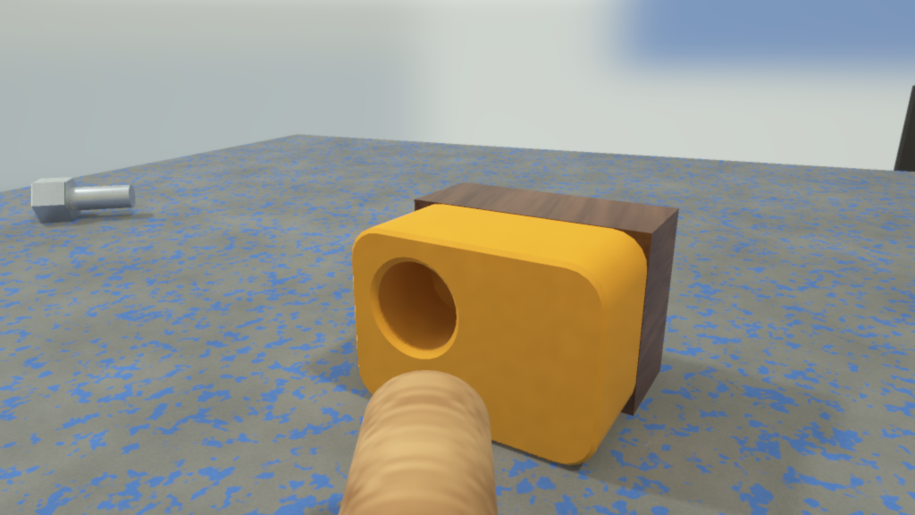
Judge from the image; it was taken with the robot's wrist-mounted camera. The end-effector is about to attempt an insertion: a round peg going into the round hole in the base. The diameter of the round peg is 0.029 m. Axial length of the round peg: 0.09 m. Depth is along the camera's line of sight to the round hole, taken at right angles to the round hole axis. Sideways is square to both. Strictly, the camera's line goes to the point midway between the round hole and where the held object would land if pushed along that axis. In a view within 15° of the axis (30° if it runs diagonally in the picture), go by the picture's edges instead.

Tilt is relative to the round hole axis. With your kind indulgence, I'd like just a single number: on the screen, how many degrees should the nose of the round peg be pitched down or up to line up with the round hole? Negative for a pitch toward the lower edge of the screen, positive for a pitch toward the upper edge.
-20.0°
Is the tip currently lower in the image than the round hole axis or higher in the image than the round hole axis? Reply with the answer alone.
lower
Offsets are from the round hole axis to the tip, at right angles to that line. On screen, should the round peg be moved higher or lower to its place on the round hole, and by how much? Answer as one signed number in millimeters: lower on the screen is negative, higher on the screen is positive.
+27 mm
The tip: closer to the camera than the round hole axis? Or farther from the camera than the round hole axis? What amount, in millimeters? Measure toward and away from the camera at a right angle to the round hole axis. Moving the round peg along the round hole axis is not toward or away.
26 mm closer
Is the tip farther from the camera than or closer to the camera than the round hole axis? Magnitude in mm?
26 mm closer
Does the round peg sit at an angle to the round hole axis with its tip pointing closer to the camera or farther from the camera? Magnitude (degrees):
24.4° farther
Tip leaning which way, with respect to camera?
Away from the camera.
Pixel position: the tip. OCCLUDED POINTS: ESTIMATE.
(427, 421)
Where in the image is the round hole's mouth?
(412, 309)
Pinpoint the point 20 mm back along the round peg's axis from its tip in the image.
(422, 478)
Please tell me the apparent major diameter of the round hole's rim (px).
96
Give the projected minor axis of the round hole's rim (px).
71
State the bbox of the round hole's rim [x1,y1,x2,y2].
[374, 263, 452, 353]
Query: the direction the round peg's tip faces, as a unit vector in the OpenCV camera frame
[0.00, -0.31, 0.95]
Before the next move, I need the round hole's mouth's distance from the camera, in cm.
20.0 cm
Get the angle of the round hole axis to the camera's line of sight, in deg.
41.9
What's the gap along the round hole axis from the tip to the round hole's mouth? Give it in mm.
47 mm
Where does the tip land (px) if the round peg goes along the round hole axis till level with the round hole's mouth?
(516, 343)
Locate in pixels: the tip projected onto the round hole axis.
(308, 371)
